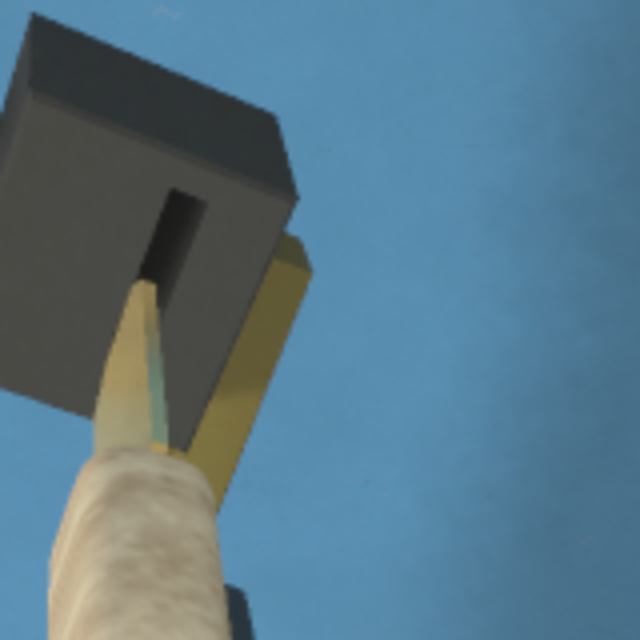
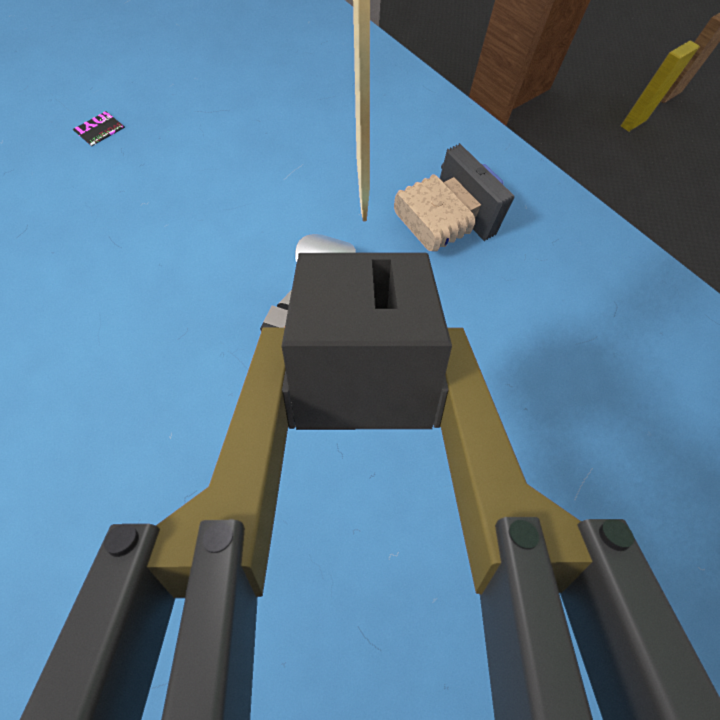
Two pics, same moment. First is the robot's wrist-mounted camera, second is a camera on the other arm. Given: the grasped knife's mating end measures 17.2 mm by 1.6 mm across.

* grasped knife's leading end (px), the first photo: (121, 328)
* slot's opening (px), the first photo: (158, 275)
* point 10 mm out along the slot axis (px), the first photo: (162, 309)
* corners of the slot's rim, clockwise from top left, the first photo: (170, 187), (209, 202), (147, 356), (110, 343)
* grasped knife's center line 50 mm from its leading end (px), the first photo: (131, 537)
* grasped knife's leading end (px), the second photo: (363, 211)
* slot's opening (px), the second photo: (383, 282)
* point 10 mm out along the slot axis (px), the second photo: (386, 244)
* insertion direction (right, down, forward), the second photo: [-0.01, 0.70, 0.71]
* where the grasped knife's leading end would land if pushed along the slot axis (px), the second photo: (362, 283)
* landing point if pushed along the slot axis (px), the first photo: (117, 264)

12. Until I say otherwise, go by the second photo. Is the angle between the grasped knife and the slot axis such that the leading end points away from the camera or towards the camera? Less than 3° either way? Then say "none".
none

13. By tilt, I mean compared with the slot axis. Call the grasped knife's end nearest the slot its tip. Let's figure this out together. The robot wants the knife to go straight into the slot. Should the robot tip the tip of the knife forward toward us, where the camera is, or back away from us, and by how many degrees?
Back away from us, 2 degrees.

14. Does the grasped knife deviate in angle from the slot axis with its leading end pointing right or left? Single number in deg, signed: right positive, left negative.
2

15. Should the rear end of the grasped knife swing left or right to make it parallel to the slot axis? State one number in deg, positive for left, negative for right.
-2

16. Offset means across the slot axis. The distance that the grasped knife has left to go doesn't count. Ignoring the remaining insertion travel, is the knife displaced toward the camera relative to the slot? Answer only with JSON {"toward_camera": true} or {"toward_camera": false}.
{"toward_camera": true}

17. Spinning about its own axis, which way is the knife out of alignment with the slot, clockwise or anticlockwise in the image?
It's out anticlockwise.

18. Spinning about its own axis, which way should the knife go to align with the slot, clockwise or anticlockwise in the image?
It should go clockwise.

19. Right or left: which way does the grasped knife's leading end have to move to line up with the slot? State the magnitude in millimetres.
right, 5.2 mm

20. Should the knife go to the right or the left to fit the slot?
It should go to the right.
